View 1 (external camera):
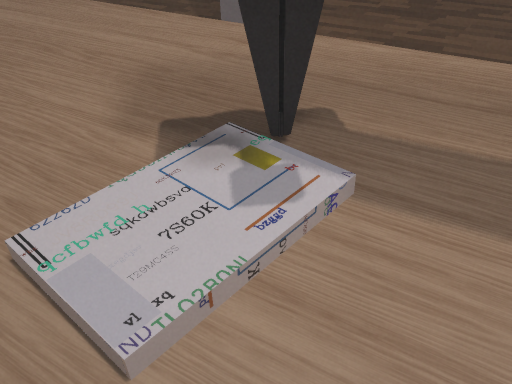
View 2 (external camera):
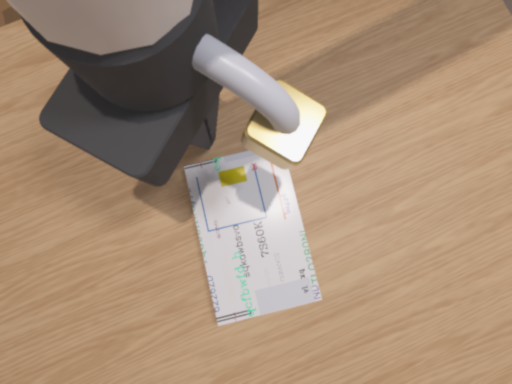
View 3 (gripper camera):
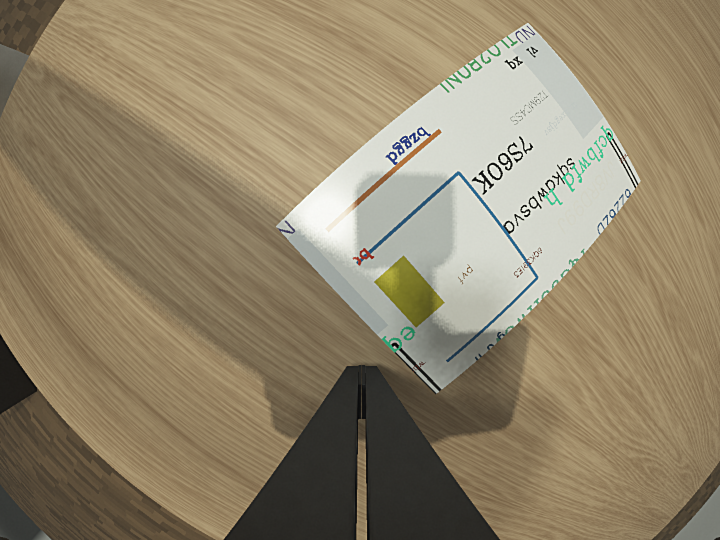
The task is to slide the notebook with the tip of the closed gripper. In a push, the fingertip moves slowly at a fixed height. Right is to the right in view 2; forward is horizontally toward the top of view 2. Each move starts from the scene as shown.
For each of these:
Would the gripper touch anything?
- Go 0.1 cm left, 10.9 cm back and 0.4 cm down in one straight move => Yes
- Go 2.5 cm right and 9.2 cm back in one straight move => Yes
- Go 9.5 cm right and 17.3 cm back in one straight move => Yes
